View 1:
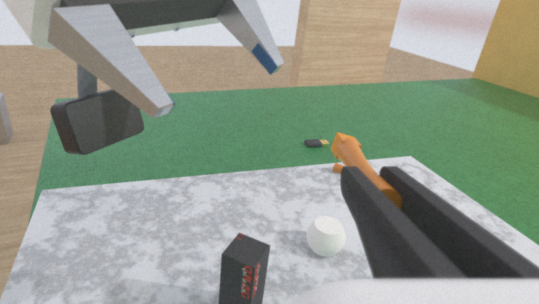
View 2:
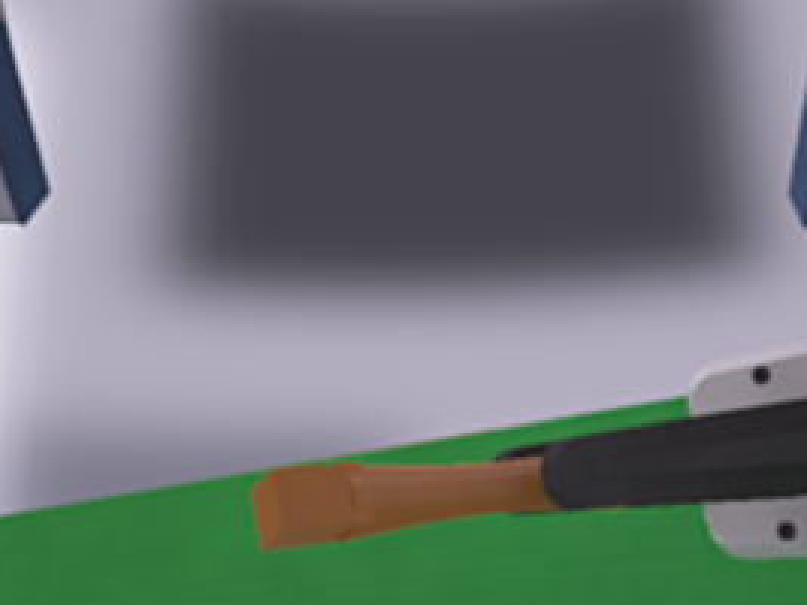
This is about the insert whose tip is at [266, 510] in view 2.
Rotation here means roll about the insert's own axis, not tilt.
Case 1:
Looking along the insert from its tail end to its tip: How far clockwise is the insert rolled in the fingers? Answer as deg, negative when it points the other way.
16

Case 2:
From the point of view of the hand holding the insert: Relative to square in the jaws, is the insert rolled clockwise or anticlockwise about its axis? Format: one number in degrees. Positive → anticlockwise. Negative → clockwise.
-16
